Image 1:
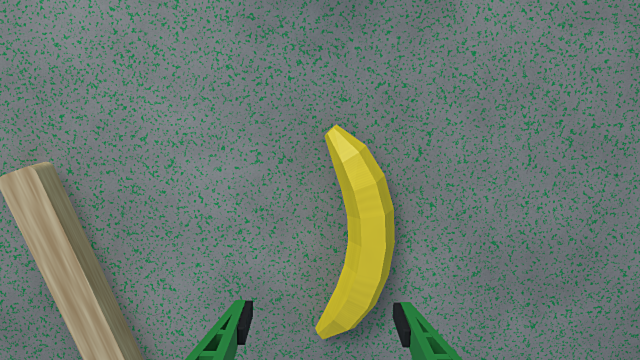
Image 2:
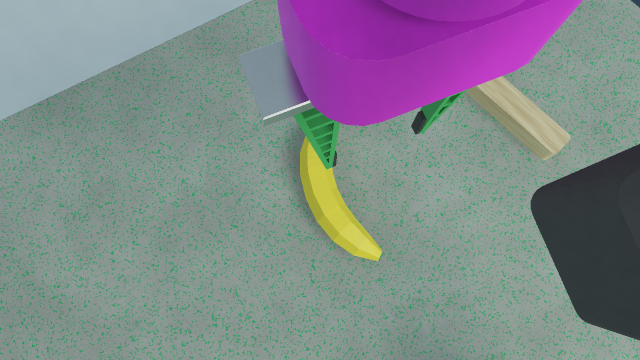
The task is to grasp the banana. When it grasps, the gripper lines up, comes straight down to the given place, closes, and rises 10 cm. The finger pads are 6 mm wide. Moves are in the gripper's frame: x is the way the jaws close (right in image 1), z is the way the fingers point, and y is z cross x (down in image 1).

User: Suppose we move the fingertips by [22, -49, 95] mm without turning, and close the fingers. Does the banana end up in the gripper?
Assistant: No
